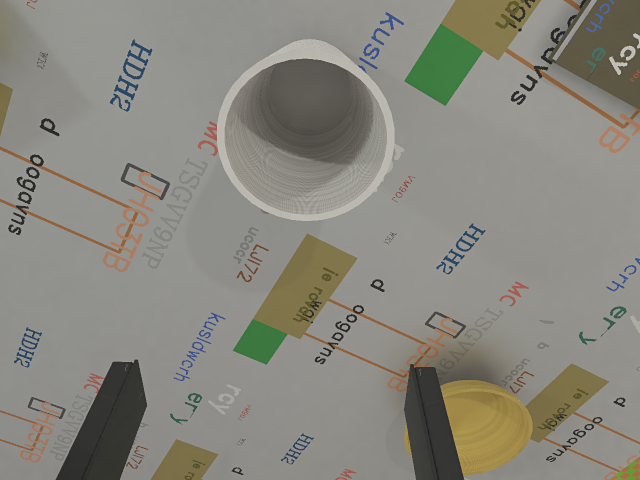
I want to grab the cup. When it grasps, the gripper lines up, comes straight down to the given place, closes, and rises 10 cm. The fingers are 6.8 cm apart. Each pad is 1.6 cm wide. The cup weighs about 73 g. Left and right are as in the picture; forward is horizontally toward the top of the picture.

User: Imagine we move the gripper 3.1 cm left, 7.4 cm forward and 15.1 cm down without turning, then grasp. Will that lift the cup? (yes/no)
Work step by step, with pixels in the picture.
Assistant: Open fingertips: [144, 1] and [301, 4]
Their height above the table: 7.8 cm
Way in: clear.
Between the pads: nothing. They close 0.7 cm to the side of it.
Answer: no
